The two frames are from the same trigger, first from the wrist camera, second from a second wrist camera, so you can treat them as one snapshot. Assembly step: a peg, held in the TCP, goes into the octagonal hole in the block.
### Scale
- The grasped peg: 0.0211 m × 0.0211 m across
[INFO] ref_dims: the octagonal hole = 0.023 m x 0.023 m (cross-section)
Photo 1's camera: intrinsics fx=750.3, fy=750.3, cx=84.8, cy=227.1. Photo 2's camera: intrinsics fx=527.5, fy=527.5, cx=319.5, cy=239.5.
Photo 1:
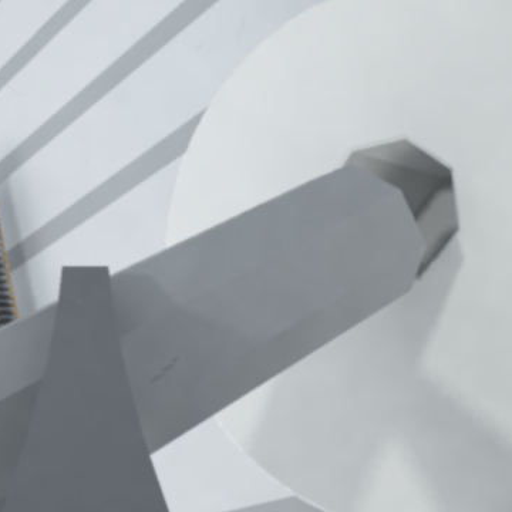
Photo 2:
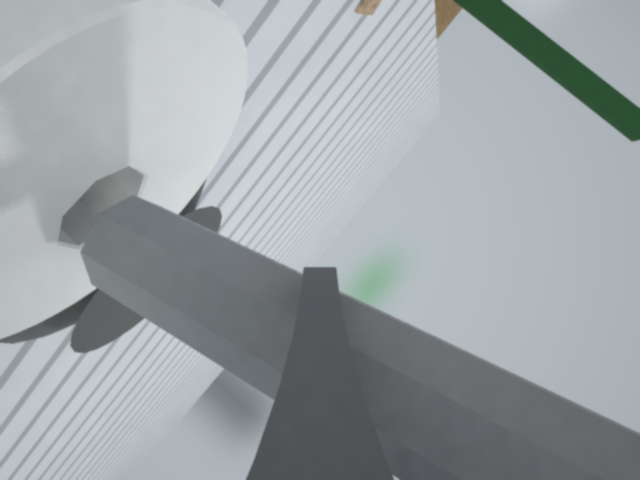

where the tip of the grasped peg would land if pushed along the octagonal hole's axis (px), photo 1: (394, 238)
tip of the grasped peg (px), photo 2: (127, 243)
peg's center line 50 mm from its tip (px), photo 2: (308, 342)
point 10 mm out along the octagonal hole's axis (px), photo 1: (352, 204)
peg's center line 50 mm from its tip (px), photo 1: (101, 374)

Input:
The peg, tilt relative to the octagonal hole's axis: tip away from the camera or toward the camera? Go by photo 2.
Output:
away

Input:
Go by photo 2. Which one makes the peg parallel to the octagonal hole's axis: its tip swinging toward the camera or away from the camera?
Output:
toward
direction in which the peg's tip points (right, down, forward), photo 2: [-0.81, -0.35, 0.46]
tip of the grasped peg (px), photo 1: (359, 232)

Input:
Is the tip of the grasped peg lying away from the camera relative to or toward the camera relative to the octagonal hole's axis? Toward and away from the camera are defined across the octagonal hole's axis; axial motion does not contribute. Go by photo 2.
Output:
toward

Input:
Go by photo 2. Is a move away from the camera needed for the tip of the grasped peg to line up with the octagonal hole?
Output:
yes
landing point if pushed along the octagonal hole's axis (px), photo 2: (90, 209)
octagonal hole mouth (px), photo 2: (104, 208)

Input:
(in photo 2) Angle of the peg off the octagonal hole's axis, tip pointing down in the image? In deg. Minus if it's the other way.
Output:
+10

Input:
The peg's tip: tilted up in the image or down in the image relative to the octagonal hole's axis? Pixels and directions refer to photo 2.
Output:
down
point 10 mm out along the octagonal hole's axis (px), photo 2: (135, 236)
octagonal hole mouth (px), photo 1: (383, 210)
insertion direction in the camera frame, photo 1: [0.75, 0.08, 0.66]

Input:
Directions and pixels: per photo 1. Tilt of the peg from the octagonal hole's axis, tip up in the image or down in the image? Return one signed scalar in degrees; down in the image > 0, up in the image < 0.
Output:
-27

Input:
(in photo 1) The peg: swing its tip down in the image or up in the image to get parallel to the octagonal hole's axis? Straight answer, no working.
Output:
down
